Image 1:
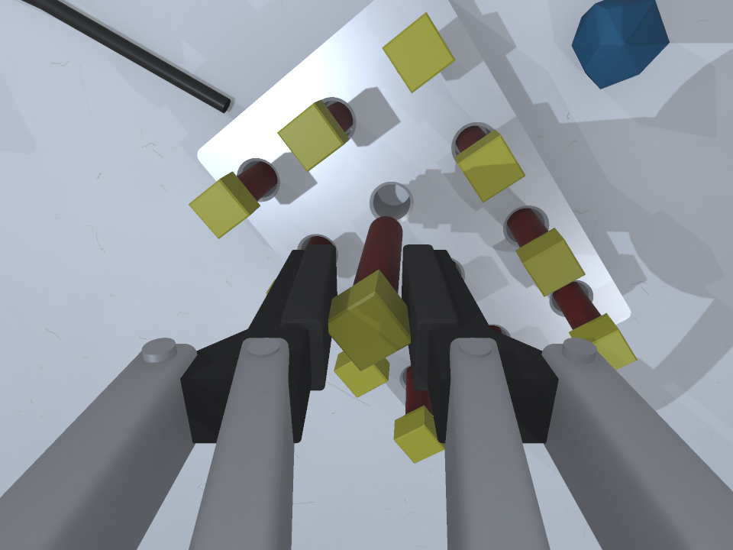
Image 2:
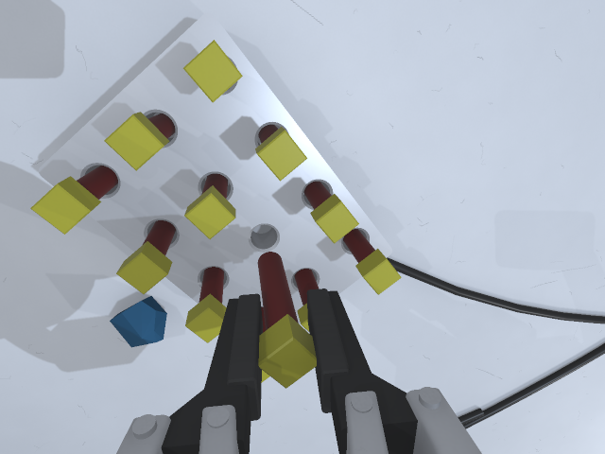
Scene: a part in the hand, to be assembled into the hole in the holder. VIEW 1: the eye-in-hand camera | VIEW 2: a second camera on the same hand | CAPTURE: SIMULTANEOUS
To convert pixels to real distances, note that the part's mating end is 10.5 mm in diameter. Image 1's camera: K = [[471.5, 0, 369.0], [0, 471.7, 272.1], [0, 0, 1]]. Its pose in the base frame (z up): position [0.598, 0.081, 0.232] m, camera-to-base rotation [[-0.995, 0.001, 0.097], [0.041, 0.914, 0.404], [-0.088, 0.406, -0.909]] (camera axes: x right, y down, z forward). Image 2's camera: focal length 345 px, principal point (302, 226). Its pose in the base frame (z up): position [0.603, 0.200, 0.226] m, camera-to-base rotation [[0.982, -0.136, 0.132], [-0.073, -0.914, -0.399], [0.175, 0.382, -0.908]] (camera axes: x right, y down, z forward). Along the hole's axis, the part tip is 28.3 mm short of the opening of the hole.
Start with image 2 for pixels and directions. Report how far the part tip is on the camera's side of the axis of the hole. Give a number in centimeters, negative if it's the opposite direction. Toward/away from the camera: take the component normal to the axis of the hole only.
0.12

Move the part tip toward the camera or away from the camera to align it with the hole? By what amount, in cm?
away, 0.12 cm
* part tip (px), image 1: (385, 232)
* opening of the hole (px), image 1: (391, 203)
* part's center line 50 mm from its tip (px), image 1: (371, 311)
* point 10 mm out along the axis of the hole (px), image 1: (390, 211)
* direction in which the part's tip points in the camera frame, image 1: [0.09, -0.41, 0.91]
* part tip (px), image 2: (270, 262)
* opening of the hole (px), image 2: (264, 238)
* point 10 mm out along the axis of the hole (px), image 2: (265, 246)
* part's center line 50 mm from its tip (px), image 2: (285, 342)
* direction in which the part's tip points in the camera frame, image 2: [-0.18, -0.38, 0.91]
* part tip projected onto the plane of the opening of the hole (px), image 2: (265, 235)
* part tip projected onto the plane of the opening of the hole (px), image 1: (390, 206)
